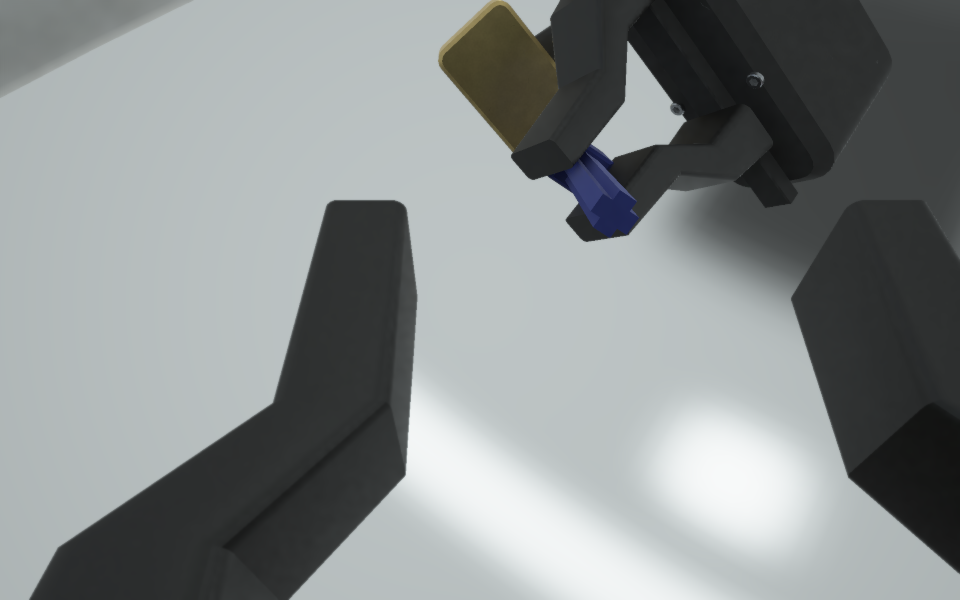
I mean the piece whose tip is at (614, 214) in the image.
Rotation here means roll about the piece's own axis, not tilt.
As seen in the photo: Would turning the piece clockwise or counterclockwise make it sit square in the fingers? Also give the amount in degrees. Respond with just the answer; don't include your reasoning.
Clockwise, 15.8°
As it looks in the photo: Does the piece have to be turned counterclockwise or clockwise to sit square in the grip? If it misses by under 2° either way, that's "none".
Clockwise
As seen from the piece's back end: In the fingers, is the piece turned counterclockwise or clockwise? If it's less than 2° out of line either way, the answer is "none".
Clockwise
